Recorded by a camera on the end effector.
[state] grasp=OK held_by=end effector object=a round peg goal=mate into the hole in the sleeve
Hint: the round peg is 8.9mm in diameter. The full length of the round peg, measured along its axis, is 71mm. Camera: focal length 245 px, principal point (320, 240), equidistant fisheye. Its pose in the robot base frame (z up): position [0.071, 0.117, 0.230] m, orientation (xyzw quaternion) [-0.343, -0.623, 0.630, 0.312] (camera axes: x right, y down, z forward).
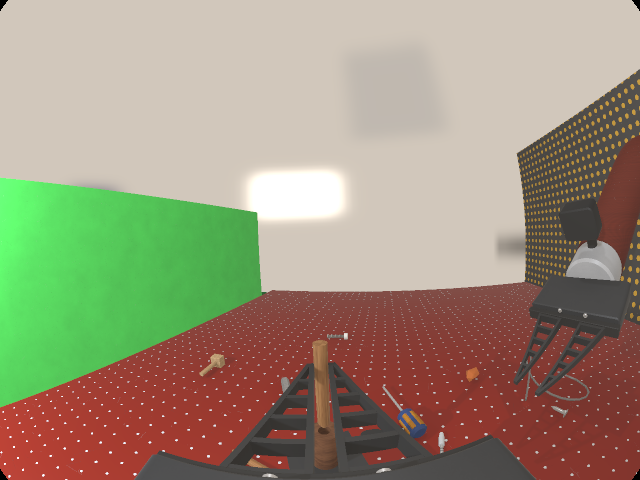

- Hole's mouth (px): (324, 430)
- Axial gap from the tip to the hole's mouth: 3.6 mm
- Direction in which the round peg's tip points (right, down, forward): [0.04, 1.00, 0.01]

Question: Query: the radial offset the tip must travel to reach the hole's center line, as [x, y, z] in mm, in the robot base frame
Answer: [0.2, 0.1, 0.0]
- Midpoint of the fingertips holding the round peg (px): (321, 366)

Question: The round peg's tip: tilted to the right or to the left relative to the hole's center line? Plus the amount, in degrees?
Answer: 0°
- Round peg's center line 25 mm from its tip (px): (322, 401)
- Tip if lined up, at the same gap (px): (324, 427)

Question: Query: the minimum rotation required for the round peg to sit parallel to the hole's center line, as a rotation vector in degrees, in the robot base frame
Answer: [0, 0, 0]
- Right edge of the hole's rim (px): (330, 430)
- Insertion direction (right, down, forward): [0.04, 1.00, 0.01]
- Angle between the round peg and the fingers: 90°
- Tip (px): (324, 426)
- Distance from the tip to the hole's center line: 0.2 mm
